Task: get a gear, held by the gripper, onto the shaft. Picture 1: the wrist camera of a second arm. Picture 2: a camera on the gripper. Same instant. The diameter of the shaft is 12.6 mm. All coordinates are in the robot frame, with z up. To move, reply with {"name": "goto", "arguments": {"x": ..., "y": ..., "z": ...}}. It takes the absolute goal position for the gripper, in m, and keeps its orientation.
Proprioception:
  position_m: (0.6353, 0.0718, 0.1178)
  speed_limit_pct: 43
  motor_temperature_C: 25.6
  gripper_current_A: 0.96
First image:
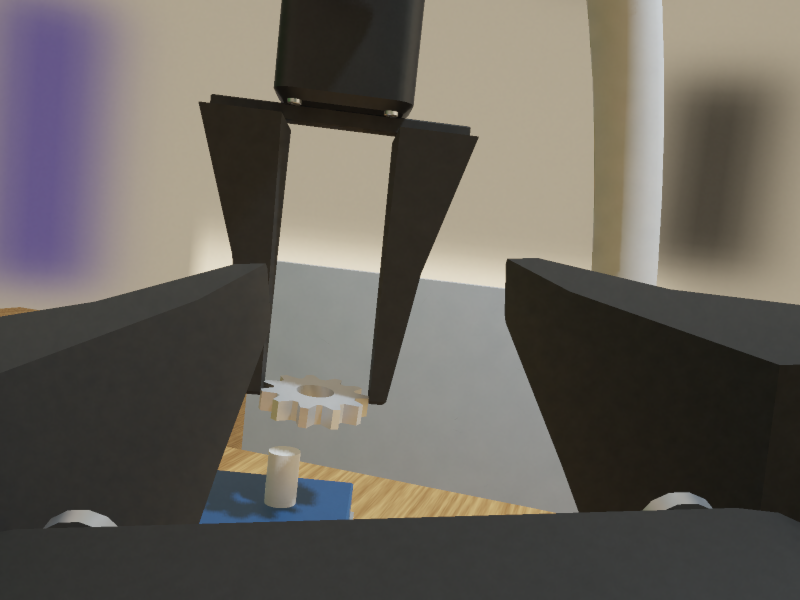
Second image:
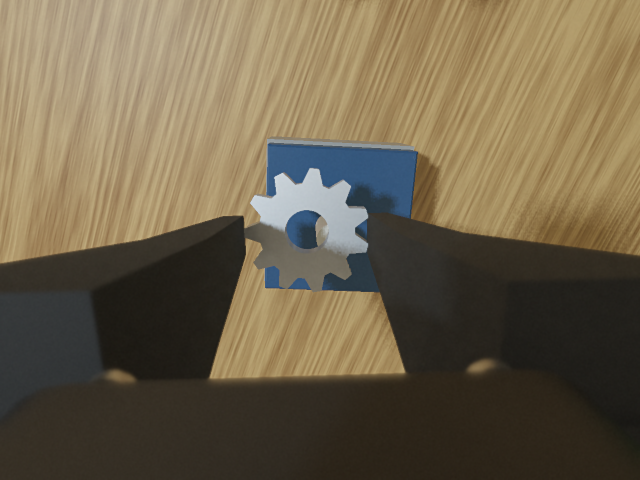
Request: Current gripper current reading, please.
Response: 0.96 A
